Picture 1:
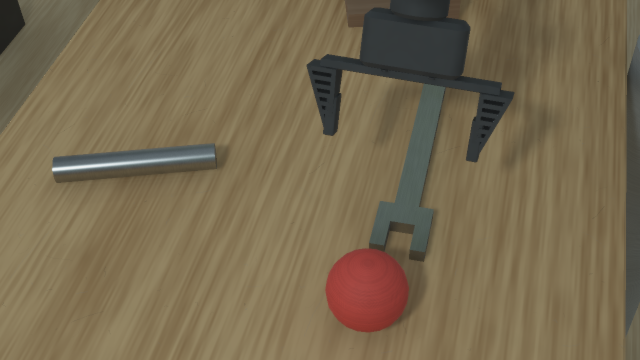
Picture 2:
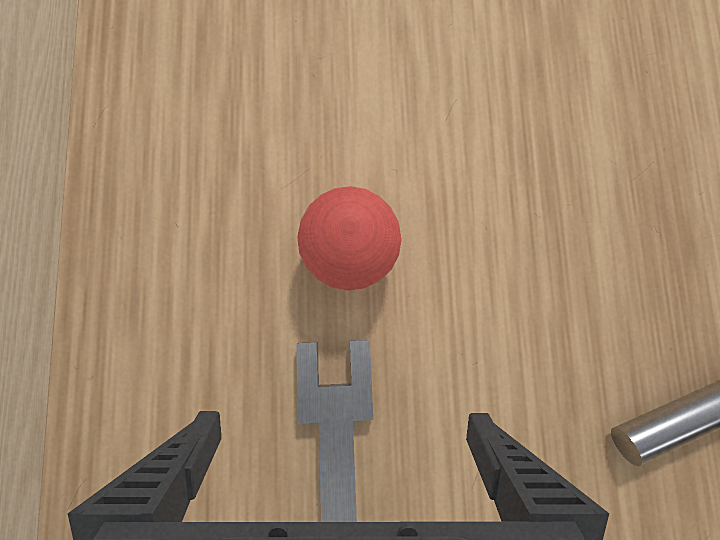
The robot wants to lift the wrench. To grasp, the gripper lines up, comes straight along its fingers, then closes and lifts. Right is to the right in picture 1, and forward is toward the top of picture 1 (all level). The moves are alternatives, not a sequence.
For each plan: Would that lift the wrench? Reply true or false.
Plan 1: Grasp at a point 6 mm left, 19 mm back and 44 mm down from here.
false
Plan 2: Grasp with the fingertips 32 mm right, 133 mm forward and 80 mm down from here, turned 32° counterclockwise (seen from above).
false
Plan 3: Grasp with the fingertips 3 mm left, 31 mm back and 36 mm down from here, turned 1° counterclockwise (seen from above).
false
